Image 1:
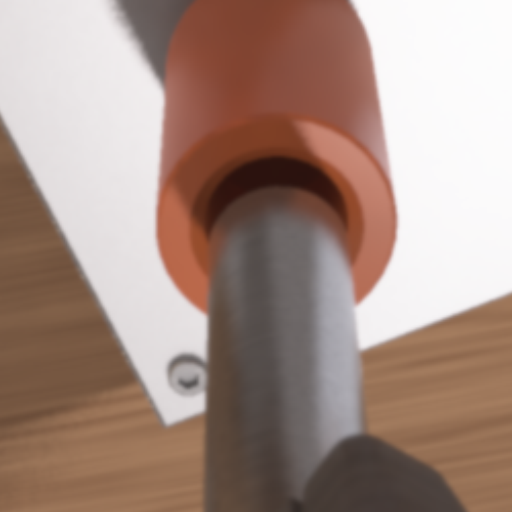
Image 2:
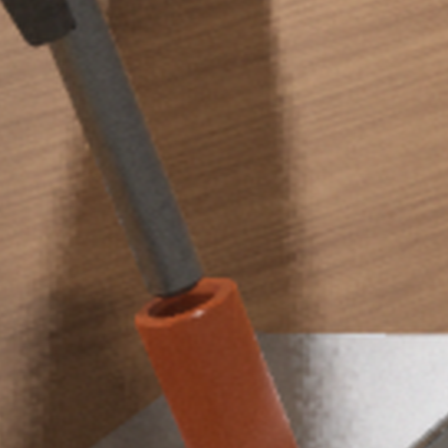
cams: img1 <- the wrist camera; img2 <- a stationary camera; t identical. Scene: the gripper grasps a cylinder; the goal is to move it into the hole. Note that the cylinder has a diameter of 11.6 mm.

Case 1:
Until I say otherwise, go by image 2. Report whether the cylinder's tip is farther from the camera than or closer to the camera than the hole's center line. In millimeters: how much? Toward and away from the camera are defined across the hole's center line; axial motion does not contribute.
0 mm
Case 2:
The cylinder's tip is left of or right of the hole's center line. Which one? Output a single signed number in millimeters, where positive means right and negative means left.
0
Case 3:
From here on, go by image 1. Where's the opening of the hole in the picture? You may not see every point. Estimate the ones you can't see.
x=276, y=229
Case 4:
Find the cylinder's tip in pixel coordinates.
x=278, y=242
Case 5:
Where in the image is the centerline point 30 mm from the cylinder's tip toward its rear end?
x=285, y=425
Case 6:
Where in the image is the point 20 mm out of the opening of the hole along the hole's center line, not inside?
x=281, y=341
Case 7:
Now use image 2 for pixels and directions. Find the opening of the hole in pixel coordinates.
x=183, y=300
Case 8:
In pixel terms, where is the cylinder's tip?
x=179, y=288
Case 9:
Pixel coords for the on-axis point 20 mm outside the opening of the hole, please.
x=145, y=205
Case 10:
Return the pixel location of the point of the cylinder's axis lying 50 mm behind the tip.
x=81, y=42
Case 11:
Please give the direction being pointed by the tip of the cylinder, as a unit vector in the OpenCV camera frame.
[0.36, 0.87, 0.34]
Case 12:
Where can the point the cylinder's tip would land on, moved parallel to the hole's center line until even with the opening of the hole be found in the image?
x=184, y=300
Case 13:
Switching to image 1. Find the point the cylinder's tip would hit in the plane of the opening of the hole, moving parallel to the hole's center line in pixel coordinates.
x=277, y=229
